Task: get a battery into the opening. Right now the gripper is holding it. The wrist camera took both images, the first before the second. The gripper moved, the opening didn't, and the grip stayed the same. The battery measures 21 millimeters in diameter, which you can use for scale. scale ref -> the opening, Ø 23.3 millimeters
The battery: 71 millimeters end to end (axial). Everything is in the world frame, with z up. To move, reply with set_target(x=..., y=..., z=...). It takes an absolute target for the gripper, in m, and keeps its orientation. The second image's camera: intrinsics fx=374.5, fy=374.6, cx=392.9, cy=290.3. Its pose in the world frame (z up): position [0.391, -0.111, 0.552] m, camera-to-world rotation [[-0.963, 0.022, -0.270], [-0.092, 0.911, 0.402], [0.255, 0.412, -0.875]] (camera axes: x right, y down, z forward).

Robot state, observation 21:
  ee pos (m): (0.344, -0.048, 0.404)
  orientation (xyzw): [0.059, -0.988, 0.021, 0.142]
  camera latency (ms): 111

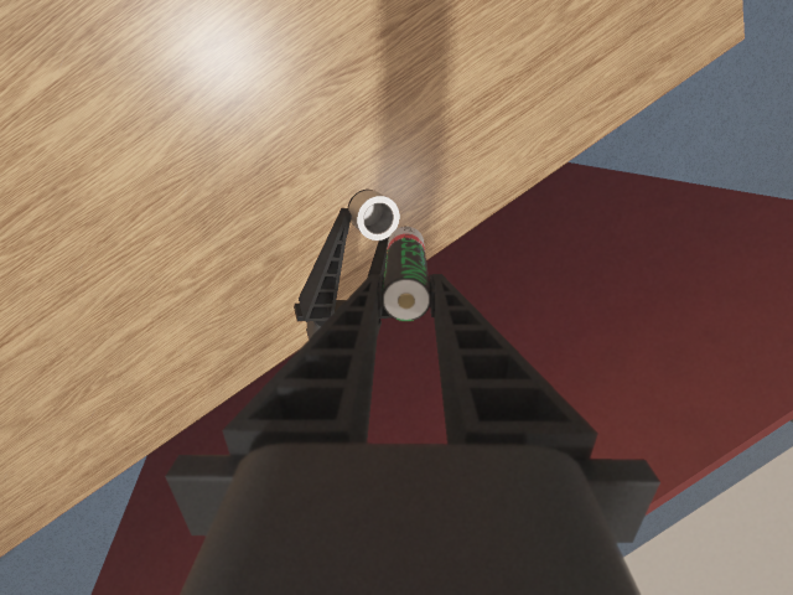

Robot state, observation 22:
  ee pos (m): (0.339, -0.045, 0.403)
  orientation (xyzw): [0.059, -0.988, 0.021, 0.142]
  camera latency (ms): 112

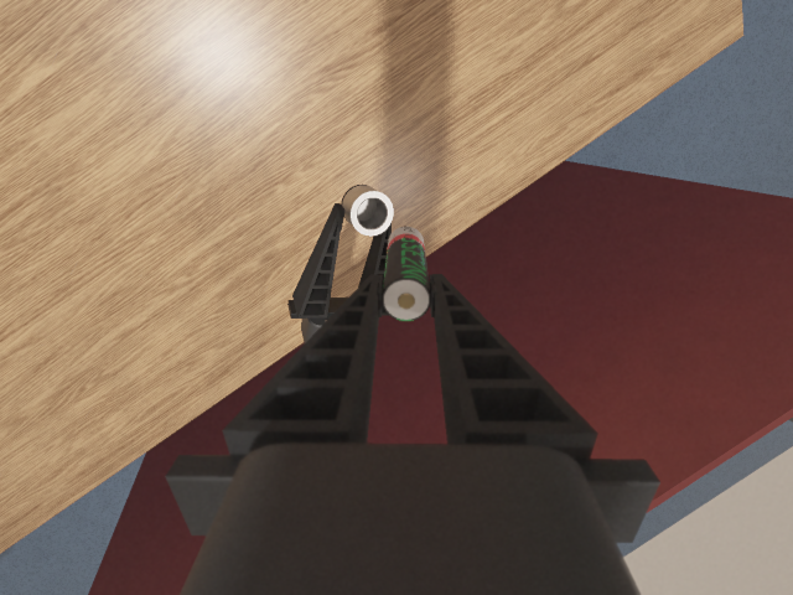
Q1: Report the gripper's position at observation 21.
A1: (0.344, -0.048, 0.404)
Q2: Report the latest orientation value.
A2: [0.059, -0.988, 0.021, 0.142]
